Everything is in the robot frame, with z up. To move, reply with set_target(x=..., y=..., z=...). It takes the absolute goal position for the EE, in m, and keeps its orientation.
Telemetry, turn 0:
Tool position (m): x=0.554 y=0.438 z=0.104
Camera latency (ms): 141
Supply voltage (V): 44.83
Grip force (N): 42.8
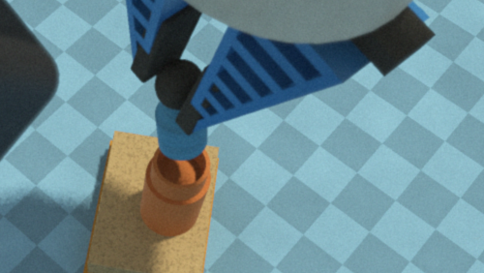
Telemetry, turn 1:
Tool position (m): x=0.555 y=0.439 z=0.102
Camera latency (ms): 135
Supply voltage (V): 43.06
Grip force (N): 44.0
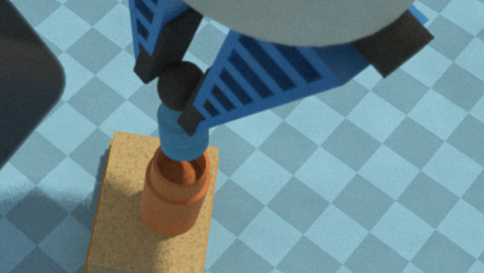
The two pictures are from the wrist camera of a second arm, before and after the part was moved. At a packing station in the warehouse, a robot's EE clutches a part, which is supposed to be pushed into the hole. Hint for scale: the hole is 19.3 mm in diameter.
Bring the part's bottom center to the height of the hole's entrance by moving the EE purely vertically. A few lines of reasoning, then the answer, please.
Now at x=0.555 y=0.439 z=0.102
Move by x=0.000 y=0.000 z=-0.010
x: 0.555 + 0.000 = 0.555
y: 0.439 + 0.000 = 0.439
z: 0.102 - 0.010 = 0.092
Answer: set_target(x=0.555, y=0.439, z=0.092)

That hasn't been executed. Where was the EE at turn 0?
x=0.554 y=0.438 z=0.104

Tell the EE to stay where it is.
set_target(x=0.555, y=0.439, z=0.102)
